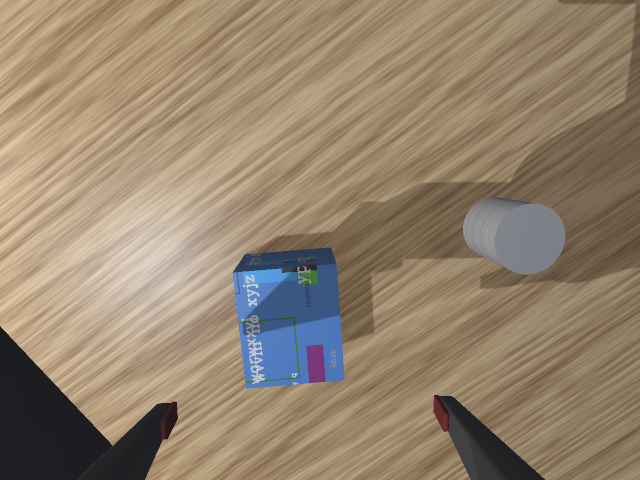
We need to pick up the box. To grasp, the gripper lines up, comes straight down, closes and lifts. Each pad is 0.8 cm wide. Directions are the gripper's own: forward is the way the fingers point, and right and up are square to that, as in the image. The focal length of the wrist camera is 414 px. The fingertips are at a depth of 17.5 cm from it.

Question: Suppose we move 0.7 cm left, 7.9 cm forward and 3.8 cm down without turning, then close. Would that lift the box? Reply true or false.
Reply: false

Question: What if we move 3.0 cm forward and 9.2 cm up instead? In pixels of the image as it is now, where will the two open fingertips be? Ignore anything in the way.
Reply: (184, 185) and (422, 183)

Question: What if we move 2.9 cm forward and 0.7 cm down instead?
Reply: (195, 388) and (414, 382)
